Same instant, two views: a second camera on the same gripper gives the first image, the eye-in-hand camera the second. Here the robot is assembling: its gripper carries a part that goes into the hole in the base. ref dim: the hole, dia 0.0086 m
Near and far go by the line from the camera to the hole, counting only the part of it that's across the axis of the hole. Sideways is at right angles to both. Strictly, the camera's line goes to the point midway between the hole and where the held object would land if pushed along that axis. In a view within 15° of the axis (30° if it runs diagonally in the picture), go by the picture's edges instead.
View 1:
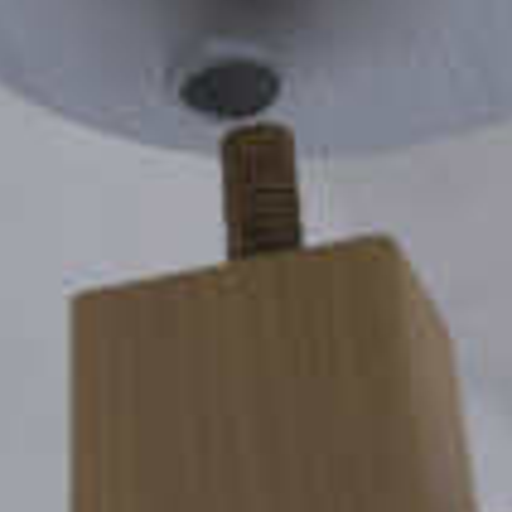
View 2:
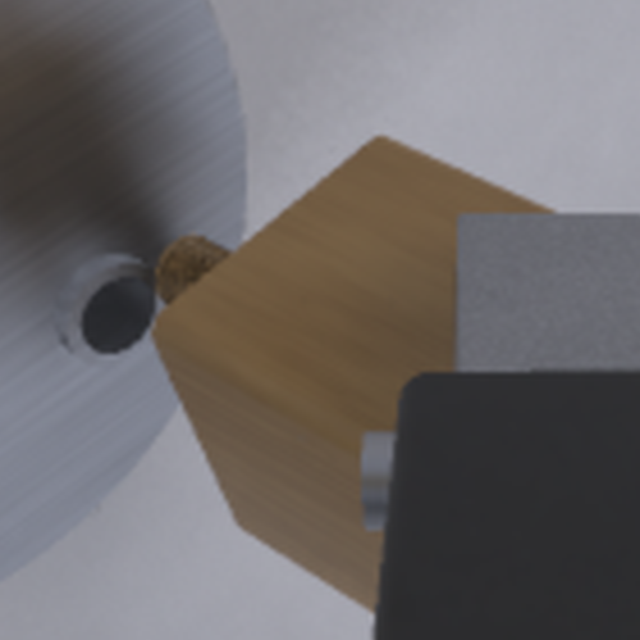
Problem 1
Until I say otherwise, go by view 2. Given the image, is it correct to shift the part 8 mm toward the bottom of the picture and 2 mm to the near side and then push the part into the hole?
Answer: Not yet. Swing the part's back end 5° toward the bottom of the picture and 3° to the near side, pivoting on its tip. Then make that move, and guide it straight in.
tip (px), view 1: (256, 137)
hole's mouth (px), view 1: (222, 91)
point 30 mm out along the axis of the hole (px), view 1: (238, 393)
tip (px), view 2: (183, 269)
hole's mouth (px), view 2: (119, 316)
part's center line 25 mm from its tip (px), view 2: (361, 366)
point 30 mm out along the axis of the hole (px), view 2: (309, 457)
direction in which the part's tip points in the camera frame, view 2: [-0.77, -0.42, 0.48]
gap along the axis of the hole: 1 mm
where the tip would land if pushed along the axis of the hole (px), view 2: (176, 265)
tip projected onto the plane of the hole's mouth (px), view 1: (256, 128)
